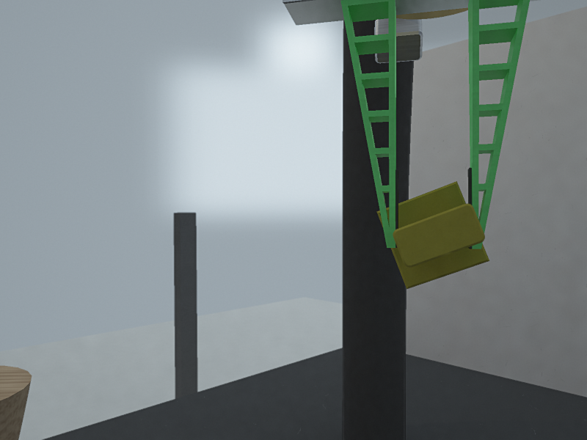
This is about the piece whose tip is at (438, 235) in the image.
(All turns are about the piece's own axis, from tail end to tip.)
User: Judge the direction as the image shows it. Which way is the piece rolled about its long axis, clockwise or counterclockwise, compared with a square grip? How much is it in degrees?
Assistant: Counterclockwise, 21°
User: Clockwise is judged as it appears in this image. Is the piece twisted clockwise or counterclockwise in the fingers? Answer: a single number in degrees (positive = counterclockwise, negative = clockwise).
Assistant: 21
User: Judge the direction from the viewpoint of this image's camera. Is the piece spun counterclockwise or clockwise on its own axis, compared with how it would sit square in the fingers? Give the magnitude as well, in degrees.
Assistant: Counterclockwise, 21°
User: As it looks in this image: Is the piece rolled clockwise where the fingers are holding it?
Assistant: No
